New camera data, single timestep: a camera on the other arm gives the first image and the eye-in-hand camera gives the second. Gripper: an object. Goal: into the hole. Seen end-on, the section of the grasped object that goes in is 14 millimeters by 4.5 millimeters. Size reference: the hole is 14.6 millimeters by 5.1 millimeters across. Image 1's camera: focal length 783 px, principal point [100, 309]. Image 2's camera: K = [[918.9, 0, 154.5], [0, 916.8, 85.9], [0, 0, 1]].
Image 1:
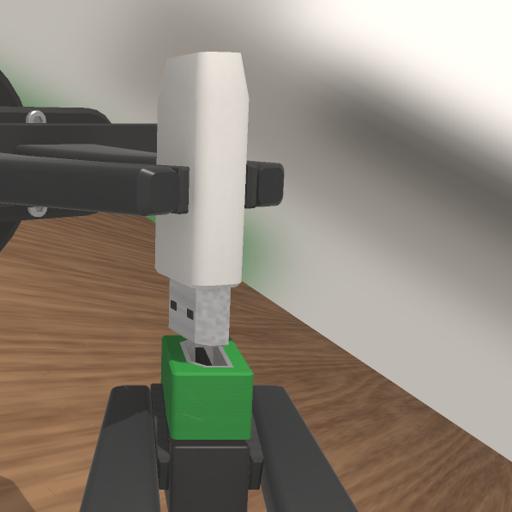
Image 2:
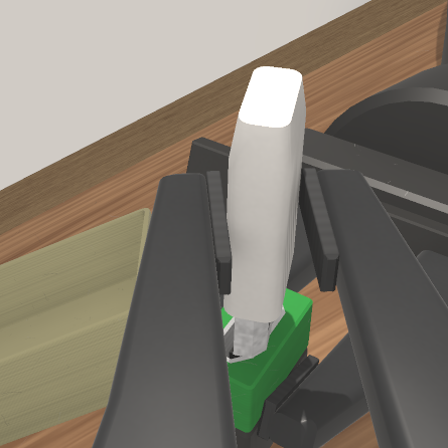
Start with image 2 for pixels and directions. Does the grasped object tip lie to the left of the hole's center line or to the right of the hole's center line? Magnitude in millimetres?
right, 0.9 mm

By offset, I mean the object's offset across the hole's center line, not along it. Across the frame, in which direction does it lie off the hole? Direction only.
right

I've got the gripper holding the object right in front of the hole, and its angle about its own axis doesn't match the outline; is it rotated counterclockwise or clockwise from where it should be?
It's rotated 18° counterclockwise from where it should be.

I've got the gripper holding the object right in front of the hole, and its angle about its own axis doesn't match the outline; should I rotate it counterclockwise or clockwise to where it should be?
Rotate it 18° clockwise.

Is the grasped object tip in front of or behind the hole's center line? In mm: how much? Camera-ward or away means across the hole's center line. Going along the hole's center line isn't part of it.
in front, 1.5 mm

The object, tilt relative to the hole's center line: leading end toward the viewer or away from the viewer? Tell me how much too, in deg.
0°

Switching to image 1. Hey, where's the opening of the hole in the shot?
[204, 352]

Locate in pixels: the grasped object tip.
[194, 335]

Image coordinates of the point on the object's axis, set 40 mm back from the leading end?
[202, 64]

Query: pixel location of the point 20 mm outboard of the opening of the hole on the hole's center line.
[208, 221]

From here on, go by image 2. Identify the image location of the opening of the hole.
[251, 326]

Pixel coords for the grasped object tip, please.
[256, 323]

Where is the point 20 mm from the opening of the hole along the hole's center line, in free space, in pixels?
[256, 227]

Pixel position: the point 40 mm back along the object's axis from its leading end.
[270, 102]

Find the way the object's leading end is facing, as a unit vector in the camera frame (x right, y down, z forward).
[0.02, 0.84, 0.54]

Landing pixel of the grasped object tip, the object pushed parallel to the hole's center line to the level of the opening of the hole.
[256, 334]

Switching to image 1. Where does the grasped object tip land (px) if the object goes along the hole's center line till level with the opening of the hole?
[194, 350]
